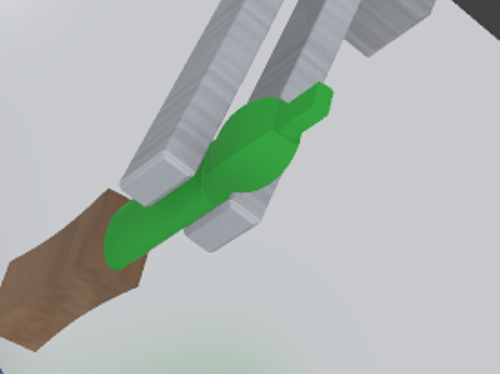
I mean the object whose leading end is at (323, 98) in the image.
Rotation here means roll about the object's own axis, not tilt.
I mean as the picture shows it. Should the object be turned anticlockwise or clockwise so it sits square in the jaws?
Clockwise
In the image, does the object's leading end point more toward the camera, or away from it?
Toward
